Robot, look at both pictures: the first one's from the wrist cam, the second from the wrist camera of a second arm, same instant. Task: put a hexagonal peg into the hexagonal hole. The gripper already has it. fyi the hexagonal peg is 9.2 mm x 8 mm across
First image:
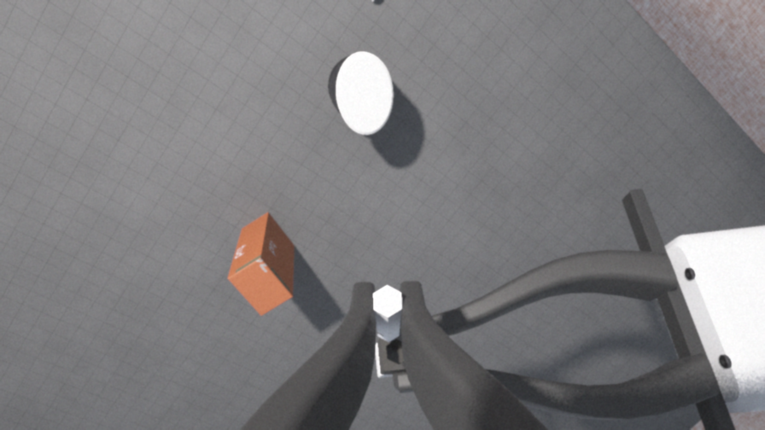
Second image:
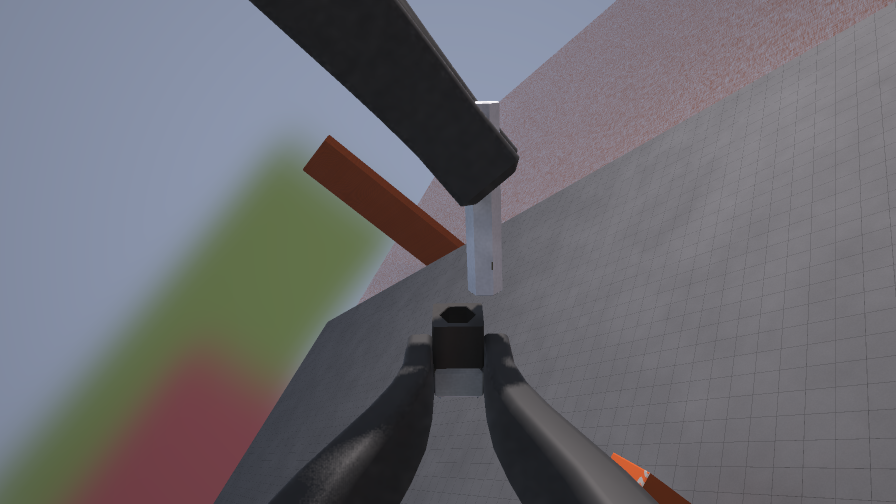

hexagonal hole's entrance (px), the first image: [397, 351]
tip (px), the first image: [388, 329]
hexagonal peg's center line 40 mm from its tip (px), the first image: [387, 307]
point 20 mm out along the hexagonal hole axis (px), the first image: [405, 341]
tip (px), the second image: [485, 291]
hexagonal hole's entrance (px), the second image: [457, 314]
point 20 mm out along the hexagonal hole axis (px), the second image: [456, 245]
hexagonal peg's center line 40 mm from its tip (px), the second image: [481, 139]
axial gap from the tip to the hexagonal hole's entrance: 5.1 mm
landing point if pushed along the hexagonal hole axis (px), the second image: [485, 307]
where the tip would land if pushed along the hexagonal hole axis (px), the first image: [386, 332]
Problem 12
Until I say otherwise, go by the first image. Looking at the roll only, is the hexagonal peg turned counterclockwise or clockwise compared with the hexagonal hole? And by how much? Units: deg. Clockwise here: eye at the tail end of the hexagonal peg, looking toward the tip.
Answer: clockwise, 4.7°
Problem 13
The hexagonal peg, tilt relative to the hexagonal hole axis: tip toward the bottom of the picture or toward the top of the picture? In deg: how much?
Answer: up, 2.2°
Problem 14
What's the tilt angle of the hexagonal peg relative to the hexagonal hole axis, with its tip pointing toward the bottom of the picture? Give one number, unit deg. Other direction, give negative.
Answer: -2.2
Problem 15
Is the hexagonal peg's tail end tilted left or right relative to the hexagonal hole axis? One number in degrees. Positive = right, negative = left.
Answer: -7.1
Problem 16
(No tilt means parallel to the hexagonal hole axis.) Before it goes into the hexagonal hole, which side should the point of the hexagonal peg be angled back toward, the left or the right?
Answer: It should be angled back toward the left.
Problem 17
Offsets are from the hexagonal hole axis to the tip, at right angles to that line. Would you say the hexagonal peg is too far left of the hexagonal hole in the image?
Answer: Yes
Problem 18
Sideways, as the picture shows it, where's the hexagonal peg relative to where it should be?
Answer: Too far left
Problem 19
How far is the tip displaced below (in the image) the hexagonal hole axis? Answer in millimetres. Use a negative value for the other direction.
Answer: -7.1
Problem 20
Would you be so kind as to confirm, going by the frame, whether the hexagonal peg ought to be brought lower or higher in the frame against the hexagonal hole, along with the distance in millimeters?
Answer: Lower, 7.1 mm
